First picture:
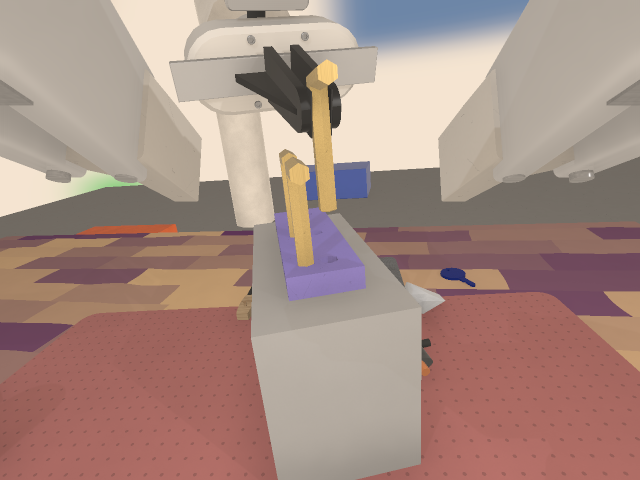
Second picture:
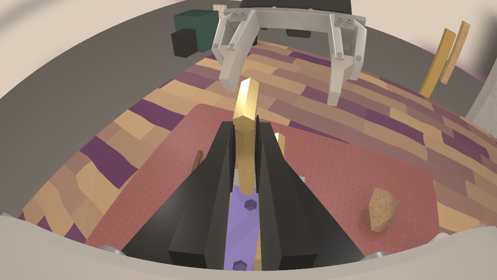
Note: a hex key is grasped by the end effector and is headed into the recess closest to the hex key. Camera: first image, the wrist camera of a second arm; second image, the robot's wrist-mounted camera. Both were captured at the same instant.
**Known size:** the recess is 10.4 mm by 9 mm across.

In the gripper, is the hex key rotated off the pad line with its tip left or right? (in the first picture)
left
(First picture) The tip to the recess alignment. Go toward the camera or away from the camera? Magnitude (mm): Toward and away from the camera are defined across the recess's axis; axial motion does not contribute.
toward, 3.2 mm
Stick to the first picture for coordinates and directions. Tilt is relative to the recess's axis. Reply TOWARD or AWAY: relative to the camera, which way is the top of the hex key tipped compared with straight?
AWAY
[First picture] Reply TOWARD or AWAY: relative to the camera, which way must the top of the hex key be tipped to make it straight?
TOWARD
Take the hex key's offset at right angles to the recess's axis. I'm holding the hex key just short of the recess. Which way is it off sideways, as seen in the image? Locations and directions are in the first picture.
Right.
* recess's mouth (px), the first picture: (329, 259)
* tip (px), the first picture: (327, 210)
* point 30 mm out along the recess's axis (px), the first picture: (324, 206)
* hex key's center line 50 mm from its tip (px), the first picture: (319, 110)
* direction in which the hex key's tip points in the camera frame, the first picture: [0.09, 0.95, 0.30]
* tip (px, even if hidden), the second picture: (247, 189)
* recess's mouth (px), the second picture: (250, 204)
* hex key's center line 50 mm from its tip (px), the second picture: (245, 137)
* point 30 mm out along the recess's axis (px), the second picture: (251, 183)
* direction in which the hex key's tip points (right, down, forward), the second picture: [0.01, 0.66, 0.75]
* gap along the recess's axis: 27.0 mm
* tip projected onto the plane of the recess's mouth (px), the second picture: (247, 207)
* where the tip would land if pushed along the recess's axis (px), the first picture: (332, 256)
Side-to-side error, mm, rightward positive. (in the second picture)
-2.6 mm
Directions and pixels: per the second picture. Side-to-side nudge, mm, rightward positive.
2.6 mm
